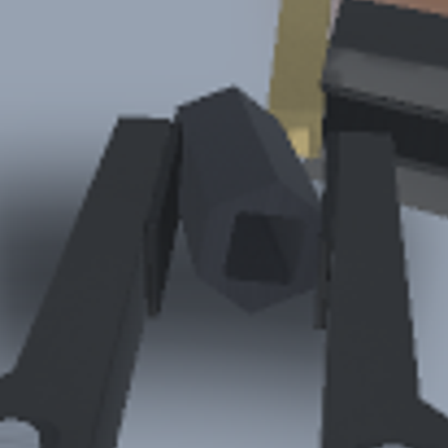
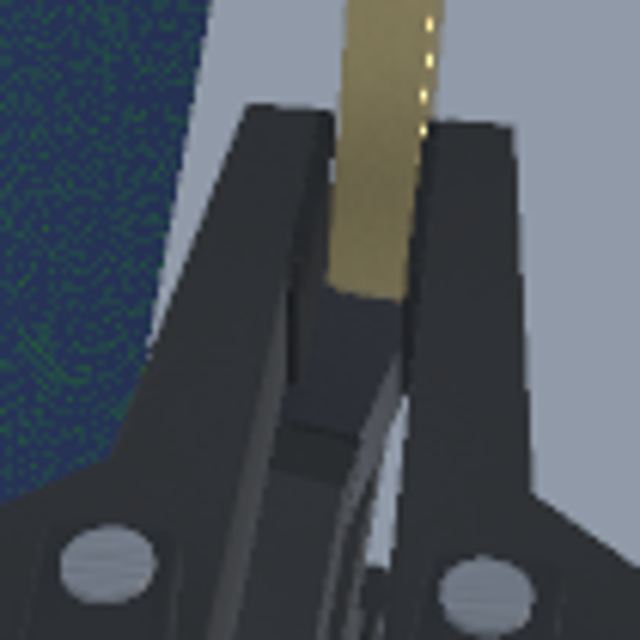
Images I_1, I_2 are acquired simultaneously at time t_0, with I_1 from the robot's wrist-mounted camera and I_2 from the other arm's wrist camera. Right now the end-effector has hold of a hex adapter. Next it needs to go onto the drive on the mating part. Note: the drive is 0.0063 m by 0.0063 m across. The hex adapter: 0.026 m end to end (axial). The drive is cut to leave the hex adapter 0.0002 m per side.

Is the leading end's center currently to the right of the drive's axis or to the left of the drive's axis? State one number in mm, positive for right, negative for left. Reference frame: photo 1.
-7.7

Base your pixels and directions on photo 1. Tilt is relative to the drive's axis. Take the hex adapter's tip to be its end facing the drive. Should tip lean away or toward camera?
toward

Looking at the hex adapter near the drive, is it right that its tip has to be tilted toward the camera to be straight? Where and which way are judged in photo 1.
Yes

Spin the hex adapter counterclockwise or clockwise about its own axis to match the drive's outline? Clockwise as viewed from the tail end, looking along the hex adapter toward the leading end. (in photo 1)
counterclockwise

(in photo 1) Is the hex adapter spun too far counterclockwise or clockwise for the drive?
Clockwise

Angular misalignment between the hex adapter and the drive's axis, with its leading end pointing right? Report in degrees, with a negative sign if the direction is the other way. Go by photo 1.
-13

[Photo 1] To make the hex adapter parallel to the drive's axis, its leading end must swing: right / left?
right
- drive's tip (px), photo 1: [292, 141]
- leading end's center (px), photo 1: [222, 141]
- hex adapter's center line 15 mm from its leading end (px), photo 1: [244, 197]
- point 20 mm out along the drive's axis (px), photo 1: [279, 266]
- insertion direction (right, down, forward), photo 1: [0.03, -0.57, 0.82]
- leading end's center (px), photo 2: [379, 257]
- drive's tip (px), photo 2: [374, 284]
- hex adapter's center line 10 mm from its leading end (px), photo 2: [332, 365]
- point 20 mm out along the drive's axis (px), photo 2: [357, 497]
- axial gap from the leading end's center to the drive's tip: 2.1 mm
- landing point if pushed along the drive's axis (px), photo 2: [381, 234]
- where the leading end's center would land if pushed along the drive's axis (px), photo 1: [224, 129]

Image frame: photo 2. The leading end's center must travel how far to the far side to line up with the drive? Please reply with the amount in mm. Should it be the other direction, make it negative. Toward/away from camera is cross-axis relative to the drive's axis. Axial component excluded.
-7.7

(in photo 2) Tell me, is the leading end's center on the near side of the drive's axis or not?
no
